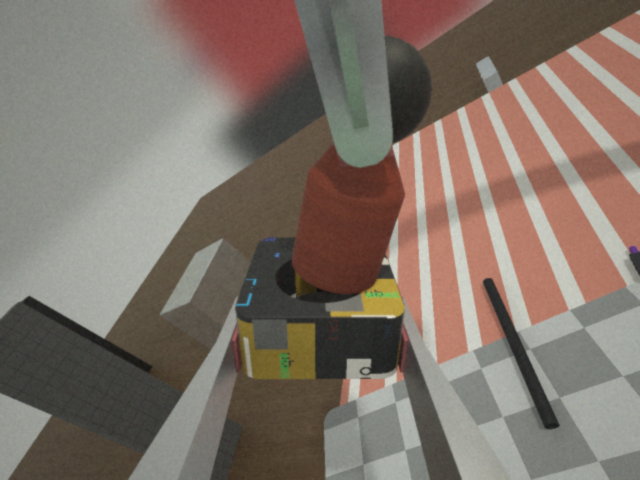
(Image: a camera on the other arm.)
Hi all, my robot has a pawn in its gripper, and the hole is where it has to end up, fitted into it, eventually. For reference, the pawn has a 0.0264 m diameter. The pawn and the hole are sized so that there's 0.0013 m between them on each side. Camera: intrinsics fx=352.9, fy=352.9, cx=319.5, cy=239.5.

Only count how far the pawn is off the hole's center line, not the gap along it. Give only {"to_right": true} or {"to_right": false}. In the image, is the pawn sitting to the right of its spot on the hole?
{"to_right": true}
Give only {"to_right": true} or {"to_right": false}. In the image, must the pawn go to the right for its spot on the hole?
{"to_right": false}
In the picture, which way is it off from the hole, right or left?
right
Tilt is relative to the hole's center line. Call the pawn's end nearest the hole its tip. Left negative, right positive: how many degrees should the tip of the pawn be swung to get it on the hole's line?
11°
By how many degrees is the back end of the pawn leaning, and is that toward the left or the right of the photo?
11°, toward the right.
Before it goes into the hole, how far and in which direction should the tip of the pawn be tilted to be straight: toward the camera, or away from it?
4° toward the camera
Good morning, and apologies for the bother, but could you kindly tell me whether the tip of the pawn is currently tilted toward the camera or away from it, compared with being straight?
Away
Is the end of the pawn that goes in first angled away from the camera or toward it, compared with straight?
away
